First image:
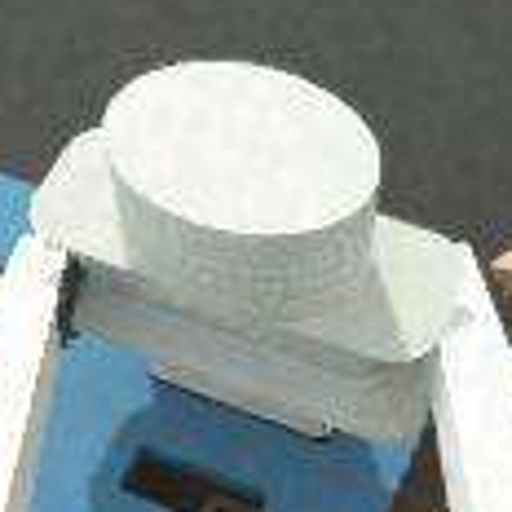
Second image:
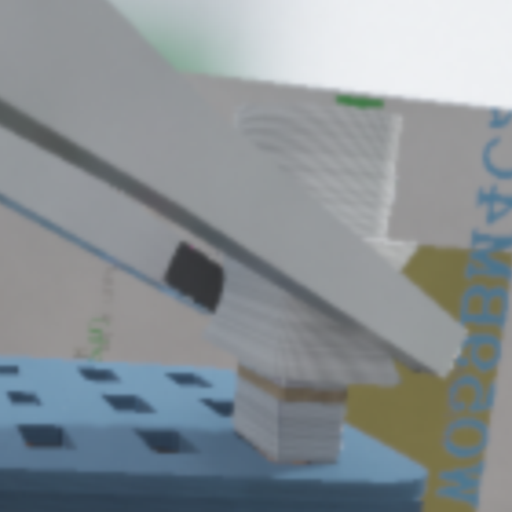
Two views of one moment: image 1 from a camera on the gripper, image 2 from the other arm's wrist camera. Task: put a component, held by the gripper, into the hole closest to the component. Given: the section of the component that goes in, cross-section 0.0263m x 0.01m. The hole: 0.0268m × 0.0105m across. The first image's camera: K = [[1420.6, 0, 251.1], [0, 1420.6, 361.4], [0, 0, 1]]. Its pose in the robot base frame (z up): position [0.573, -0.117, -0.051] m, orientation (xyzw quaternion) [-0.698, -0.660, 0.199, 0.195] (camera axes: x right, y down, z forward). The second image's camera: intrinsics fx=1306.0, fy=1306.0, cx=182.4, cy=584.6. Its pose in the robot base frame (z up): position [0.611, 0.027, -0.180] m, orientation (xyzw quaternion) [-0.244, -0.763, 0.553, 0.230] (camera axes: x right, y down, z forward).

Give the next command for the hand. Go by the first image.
It's lined up and straight, so slide it straight in.

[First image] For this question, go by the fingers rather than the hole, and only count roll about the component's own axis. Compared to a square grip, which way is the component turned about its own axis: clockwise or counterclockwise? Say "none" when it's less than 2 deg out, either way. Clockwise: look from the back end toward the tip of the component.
clockwise
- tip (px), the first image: (250, 379)
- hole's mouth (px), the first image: (250, 381)
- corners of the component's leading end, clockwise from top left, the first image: (182, 322), (348, 383), (321, 439), (152, 375)
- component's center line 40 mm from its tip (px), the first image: (242, 192)
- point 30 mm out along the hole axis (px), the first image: (245, 247)
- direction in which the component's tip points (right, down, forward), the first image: [0.02, 0.53, 0.84]
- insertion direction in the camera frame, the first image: [0.02, 0.53, 0.84]
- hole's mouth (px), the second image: (281, 445)
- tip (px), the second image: (282, 444)
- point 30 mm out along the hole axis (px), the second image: (302, 244)
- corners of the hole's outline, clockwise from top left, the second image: (228, 428), (290, 431), (342, 465), (272, 462)
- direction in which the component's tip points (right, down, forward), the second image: [-0.08, 0.96, 0.28]
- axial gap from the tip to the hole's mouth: 0 mm
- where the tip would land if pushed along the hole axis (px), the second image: (282, 445)
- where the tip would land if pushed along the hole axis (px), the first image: (250, 380)

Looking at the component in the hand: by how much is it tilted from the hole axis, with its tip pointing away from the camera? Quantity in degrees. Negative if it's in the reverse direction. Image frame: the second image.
0
